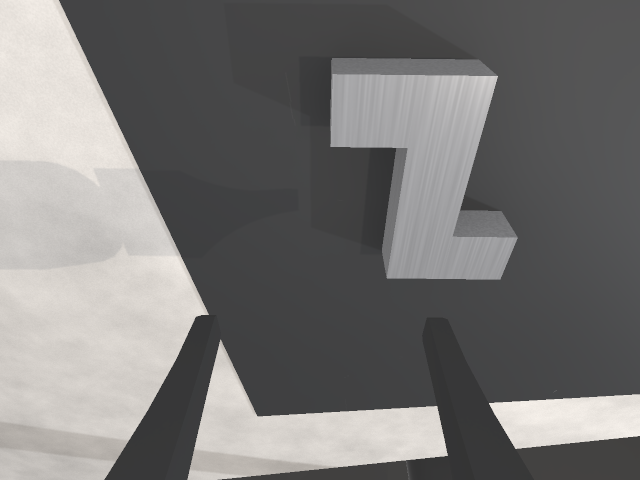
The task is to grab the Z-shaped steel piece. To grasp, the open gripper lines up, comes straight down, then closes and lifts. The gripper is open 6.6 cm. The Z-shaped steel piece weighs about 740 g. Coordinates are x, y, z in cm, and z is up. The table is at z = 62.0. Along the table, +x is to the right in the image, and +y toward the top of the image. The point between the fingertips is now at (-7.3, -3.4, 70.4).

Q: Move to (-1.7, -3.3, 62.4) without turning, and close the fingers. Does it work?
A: Yes.
